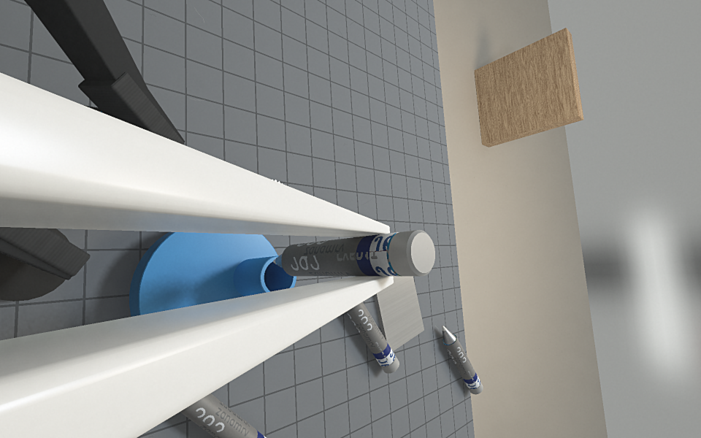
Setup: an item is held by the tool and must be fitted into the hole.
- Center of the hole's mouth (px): (279, 276)
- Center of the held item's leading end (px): (274, 261)
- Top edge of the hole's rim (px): (278, 259)
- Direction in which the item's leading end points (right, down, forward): [-0.68, 0.11, 0.73]
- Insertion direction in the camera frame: [-0.68, 0.13, 0.72]
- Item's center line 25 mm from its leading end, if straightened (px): (302, 258)
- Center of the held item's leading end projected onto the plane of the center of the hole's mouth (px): (269, 261)

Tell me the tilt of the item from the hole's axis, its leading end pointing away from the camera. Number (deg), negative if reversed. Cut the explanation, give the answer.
0

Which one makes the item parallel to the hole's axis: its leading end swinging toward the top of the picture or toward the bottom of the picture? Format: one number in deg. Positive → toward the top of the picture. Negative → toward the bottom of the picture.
-1

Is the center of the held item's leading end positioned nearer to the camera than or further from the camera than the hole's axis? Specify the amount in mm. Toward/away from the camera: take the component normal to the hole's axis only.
Nearer, 5.6 mm

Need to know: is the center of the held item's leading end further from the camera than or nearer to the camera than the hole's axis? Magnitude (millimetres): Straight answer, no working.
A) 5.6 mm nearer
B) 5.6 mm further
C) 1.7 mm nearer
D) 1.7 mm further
A
